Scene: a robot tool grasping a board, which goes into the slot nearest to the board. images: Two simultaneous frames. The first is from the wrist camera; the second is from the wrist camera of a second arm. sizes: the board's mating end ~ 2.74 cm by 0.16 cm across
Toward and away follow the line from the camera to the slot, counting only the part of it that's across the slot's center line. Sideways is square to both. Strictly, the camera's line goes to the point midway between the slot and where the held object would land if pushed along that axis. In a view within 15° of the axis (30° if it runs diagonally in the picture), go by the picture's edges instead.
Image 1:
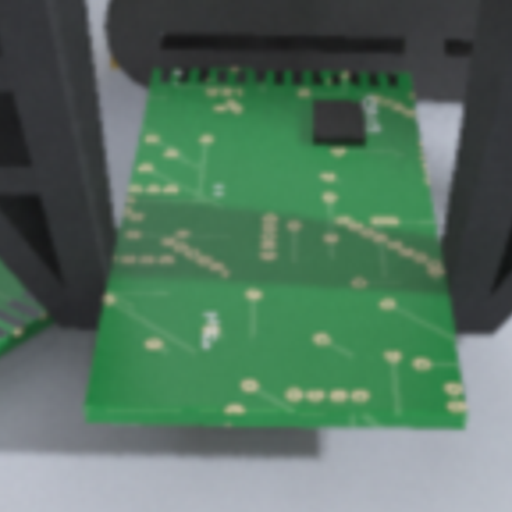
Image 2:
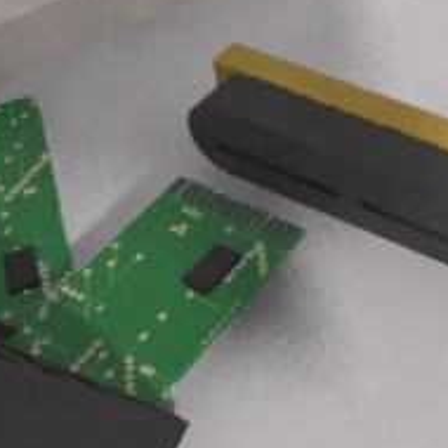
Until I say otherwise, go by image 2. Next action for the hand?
It's lined up and straight, so guide it straight in.
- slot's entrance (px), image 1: (282, 43)
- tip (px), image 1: (281, 76)
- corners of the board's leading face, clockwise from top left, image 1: (153, 68), (409, 73), (409, 86), (154, 82)
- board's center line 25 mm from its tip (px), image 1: (279, 182)
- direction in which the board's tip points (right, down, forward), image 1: [0.01, -0.56, 0.83]
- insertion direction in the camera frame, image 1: [0.01, -0.56, 0.83]
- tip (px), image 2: (241, 204)
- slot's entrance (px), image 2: (275, 169)
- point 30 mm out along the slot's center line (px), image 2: (162, 286)
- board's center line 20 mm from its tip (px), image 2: (164, 285)
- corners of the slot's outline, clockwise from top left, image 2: (214, 140), (337, 190), (338, 198), (216, 148)
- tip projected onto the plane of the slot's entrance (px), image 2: (275, 169)
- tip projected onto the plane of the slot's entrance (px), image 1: (282, 43)

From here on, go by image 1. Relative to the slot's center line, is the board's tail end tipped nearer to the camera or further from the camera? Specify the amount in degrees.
0.0°

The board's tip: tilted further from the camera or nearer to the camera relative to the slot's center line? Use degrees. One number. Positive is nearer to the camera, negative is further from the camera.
0.0
